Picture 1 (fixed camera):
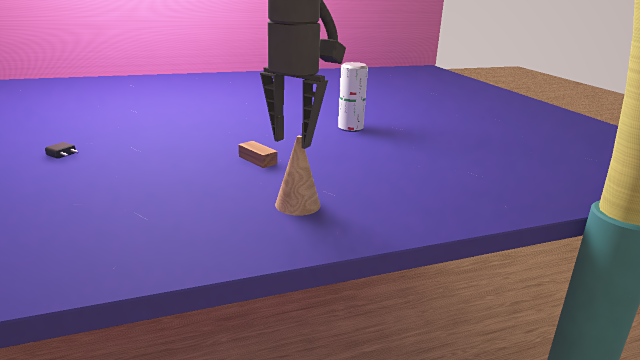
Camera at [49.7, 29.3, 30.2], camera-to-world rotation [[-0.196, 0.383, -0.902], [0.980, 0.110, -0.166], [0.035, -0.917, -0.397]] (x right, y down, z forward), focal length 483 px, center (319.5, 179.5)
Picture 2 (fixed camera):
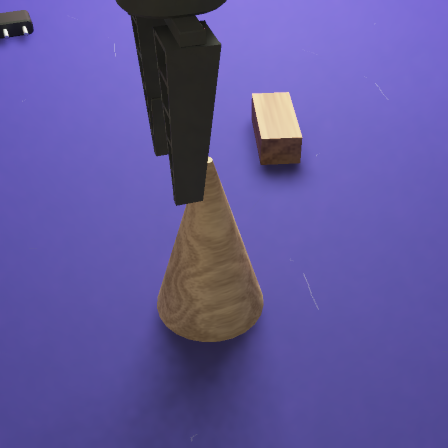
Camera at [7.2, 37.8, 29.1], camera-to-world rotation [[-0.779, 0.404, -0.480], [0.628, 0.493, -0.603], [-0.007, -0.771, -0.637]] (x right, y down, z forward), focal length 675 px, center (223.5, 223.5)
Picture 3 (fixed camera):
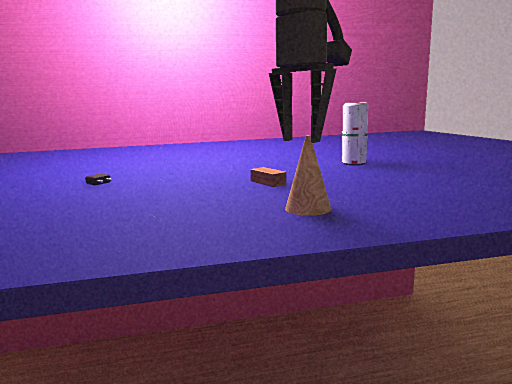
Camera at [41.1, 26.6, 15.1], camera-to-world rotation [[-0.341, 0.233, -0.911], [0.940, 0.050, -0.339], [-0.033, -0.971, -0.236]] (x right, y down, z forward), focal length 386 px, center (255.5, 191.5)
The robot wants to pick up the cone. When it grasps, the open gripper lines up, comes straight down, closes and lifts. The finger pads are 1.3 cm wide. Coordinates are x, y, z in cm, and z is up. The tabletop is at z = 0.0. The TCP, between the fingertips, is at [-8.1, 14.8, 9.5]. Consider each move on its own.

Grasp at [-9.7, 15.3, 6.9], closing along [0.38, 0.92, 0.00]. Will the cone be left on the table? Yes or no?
No

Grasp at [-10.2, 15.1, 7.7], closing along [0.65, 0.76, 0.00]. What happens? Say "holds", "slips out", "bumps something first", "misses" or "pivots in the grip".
holds

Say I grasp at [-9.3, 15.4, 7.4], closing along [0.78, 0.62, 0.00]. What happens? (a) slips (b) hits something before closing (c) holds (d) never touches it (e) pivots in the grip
c

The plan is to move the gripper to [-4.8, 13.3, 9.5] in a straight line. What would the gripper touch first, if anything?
Nothing

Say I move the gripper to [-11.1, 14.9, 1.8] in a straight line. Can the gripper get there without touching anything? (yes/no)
no

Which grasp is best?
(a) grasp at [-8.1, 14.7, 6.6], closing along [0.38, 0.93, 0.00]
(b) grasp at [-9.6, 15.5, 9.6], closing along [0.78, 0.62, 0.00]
(b)

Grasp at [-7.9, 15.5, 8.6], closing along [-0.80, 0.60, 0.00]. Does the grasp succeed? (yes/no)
no

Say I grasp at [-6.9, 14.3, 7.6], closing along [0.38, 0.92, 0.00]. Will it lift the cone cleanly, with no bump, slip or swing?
No

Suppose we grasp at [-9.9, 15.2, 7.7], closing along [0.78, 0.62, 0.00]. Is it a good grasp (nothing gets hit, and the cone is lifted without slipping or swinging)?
Yes

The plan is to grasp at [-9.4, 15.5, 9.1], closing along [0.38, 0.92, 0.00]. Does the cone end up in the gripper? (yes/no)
yes
